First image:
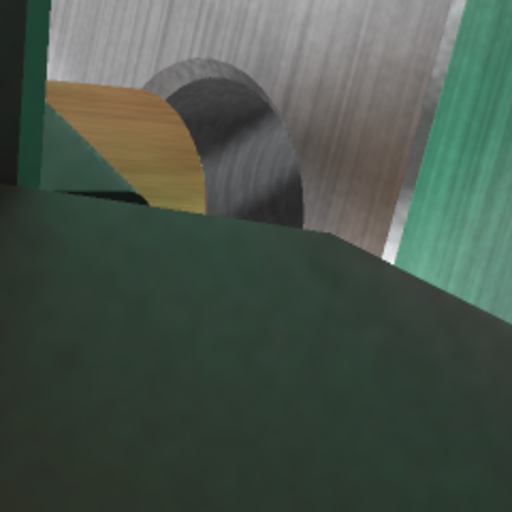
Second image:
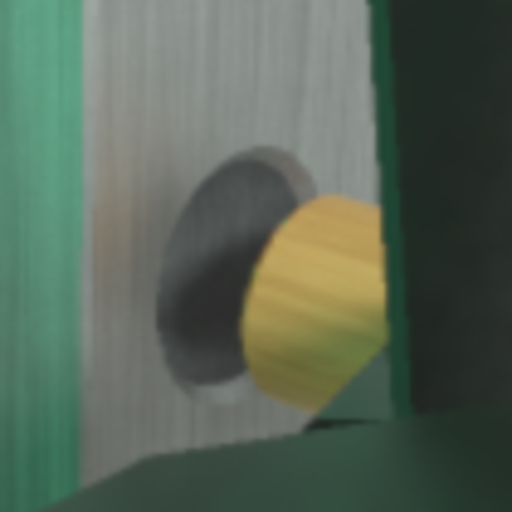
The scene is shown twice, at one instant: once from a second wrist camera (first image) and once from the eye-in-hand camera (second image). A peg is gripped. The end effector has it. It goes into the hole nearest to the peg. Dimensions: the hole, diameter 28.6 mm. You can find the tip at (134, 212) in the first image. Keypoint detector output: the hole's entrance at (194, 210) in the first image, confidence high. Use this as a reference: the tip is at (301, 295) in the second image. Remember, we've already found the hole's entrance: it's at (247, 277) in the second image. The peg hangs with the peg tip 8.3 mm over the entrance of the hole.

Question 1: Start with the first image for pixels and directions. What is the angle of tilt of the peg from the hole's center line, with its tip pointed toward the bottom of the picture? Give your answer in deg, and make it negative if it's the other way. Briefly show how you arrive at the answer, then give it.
Tip at (134, 212)
10 mm back along its center line: (55, 207)
If it were straight, that would be at (54, 212)
The difference has a component of 5.1 px toward the top of the picture
At about 9.79 px/mm, that's 5.1 / 9.79 = 0.5 mm
Its tail end leans asin(0.5 / 10) = 3° that way, so its tip points toward the bottom of the picture
=> 3
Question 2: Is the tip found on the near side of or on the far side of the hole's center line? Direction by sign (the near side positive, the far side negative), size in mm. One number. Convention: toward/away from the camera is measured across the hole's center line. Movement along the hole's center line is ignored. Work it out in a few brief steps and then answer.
The first image: tip at (134, 212), hole at (194, 210)
The second image: tip at (301, 295), hole at (247, 277)
Let g be the gap along the axis, d the offset away from the first image's camera, and s the offset downward in the first image
s ≈ 0.2 mm
In the first image it looks 6.1 mm out along the axis: 0.77 g + 0.63 d = 6.1
In the second image it looks 0.2 mm across the axis (down is positive): -0.67 d - 0.74 s = 0.2
Solving: g = 8.3 mm, d = -0.5 mm
=> 0.5
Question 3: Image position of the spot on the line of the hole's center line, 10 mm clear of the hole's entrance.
(118, 210)
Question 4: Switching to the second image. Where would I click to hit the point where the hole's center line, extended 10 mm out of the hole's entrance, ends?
(315, 297)
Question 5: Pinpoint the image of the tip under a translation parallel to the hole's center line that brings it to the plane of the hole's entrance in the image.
(244, 279)
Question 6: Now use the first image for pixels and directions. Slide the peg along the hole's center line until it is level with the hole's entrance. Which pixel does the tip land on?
(198, 212)
